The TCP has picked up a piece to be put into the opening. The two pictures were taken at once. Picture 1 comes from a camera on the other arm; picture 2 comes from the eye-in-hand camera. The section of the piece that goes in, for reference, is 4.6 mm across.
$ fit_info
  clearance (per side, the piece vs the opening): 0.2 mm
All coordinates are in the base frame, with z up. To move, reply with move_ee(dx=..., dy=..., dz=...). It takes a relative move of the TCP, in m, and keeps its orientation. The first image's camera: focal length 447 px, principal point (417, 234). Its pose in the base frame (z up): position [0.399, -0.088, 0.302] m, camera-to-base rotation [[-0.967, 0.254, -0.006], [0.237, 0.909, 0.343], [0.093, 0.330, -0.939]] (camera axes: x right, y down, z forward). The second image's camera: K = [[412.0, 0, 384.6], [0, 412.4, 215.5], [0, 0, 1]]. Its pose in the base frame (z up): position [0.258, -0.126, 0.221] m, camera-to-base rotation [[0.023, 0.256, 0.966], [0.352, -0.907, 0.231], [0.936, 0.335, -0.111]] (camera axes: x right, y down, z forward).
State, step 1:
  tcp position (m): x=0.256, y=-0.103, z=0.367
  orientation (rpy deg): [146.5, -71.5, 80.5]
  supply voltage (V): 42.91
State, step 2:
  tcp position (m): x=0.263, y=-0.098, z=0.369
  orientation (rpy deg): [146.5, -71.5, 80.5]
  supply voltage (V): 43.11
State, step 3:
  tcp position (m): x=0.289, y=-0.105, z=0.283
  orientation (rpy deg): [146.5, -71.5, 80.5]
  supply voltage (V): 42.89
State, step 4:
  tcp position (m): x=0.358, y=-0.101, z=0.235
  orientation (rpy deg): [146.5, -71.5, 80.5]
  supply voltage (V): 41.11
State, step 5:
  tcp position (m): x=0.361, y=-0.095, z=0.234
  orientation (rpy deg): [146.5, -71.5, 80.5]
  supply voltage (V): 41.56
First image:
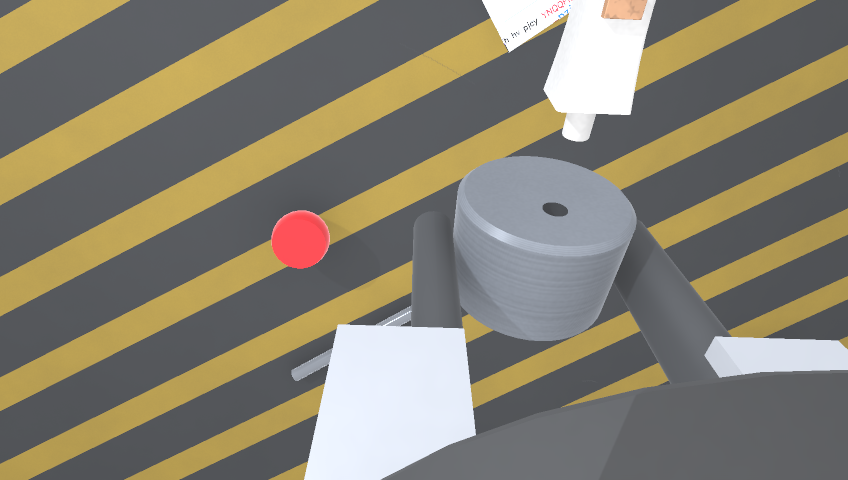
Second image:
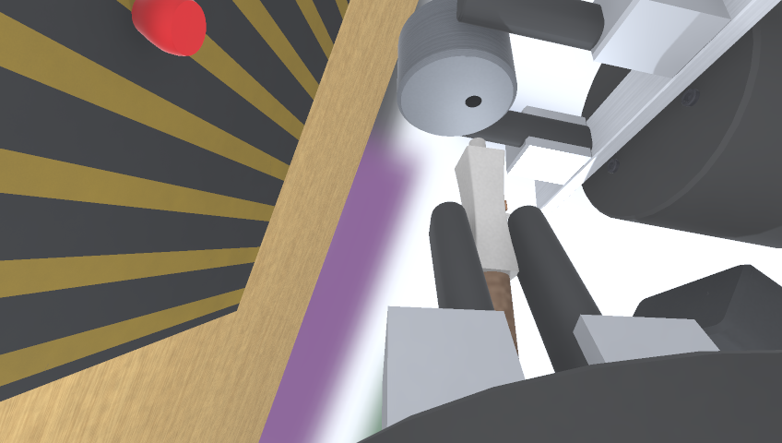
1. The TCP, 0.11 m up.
move_ee(dx=0.000, dy=0.000, dz=0.110)

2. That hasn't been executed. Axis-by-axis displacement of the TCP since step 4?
x=0.003, y=0.006, z=-0.001

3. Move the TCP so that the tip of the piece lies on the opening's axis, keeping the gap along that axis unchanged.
move_ee(dx=0.000, dy=0.000, dz=0.000)
